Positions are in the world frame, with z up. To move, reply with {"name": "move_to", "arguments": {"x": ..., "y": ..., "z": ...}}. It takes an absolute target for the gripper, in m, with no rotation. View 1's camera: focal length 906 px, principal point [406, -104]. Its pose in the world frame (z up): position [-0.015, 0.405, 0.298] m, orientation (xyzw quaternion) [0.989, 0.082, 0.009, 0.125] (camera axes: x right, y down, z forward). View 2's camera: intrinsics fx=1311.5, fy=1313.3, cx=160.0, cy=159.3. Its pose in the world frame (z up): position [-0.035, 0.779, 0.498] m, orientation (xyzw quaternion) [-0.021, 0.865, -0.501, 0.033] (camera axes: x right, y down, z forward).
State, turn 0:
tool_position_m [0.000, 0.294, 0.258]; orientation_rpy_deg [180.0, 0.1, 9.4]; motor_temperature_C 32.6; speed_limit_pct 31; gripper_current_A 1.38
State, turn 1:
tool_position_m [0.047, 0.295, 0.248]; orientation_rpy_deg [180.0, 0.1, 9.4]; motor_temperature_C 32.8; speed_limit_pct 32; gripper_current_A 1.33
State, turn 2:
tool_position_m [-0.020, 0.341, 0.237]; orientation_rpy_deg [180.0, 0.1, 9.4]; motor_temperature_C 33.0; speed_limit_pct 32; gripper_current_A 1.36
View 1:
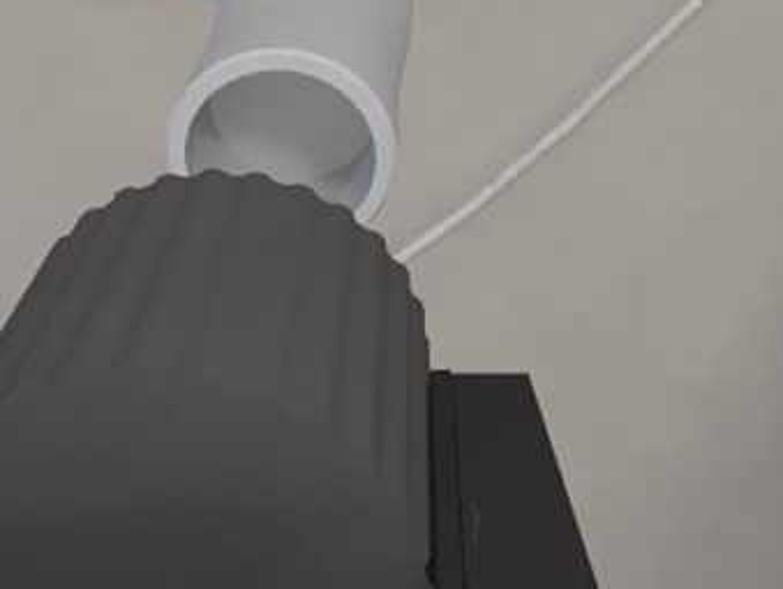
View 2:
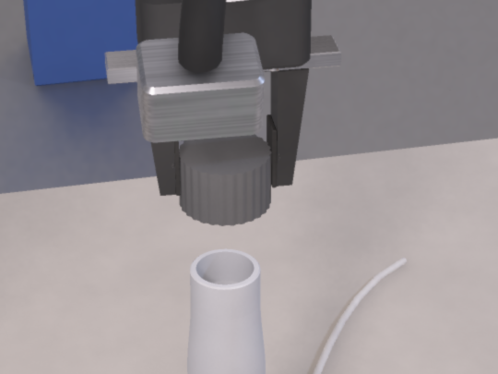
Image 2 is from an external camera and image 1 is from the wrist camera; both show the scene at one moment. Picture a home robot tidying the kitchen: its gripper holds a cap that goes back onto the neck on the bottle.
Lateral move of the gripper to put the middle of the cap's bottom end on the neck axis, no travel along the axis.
{"name": "move_to", "arguments": {"x": -0.020, "y": 0.342, "z": 0.237}}
